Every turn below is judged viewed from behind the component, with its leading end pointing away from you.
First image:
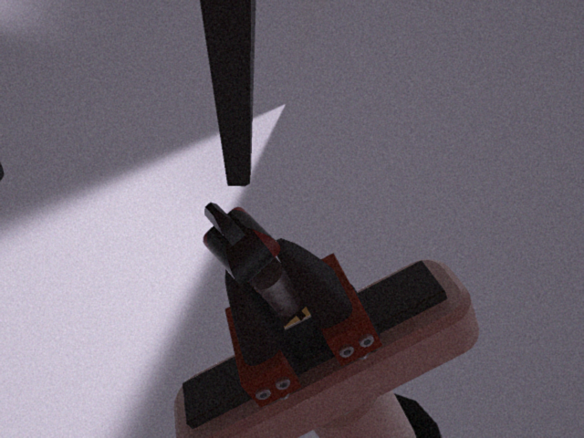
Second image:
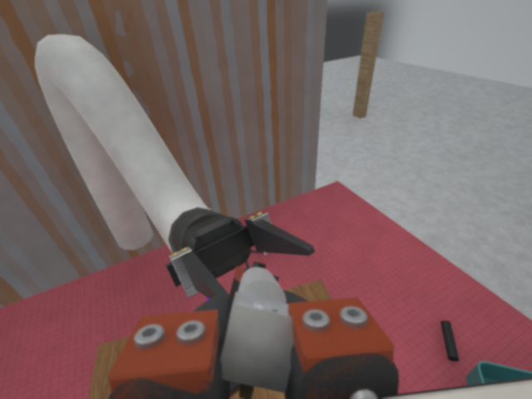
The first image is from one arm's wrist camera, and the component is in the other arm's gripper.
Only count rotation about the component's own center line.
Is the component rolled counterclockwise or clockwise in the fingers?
clockwise
